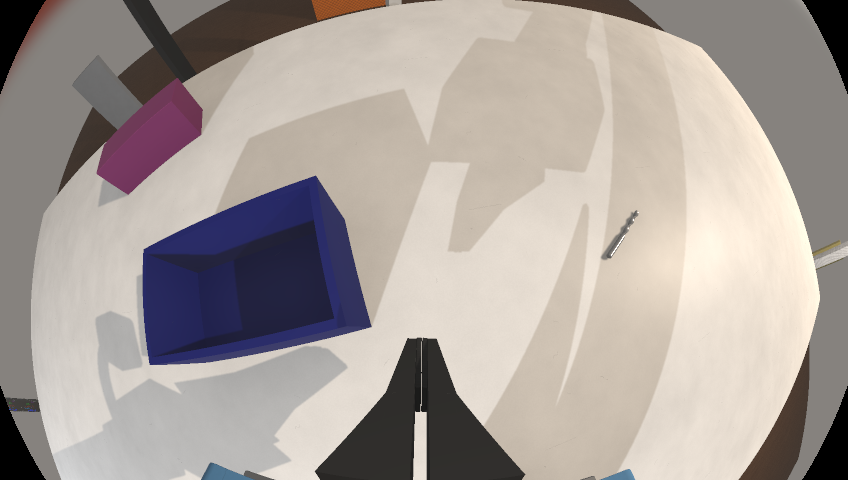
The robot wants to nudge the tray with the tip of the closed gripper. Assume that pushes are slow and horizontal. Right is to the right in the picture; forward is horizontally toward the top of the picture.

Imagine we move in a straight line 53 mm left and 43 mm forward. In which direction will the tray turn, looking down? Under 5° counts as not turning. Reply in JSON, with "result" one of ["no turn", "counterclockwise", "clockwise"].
{"result": "counterclockwise"}

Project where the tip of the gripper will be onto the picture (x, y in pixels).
(310, 253)
